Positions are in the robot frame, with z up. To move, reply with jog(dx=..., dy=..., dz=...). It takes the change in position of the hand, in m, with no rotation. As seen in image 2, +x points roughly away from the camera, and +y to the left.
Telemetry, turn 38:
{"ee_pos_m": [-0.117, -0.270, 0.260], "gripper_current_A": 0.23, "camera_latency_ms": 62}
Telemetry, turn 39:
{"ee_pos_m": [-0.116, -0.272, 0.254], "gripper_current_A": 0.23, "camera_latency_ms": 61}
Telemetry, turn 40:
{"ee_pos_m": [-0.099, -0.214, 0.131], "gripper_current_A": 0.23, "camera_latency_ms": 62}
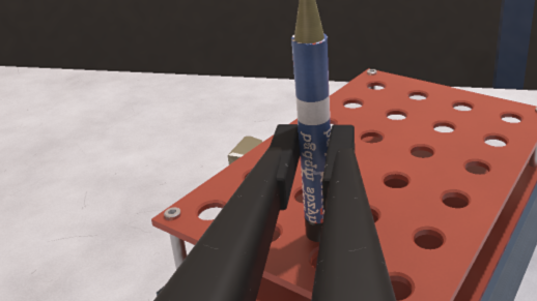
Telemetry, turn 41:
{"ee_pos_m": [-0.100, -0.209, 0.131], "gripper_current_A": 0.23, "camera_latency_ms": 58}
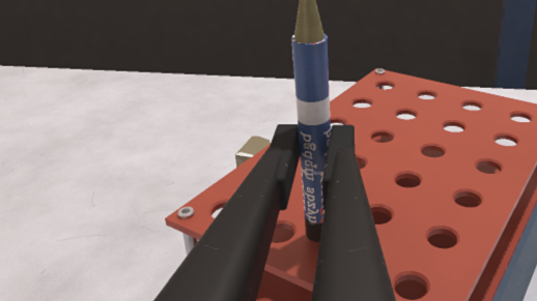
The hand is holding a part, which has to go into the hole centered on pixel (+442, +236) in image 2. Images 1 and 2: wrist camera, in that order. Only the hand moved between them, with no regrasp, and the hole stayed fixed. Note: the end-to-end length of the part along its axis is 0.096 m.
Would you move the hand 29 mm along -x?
jog(dx=-0.029, dy=0.000, dz=0.000)
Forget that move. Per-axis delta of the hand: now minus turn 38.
[0.017, 0.061, -0.129]
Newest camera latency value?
58 ms
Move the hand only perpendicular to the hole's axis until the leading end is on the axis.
jog(dx=0.000, dy=-0.044, dz=0.000)
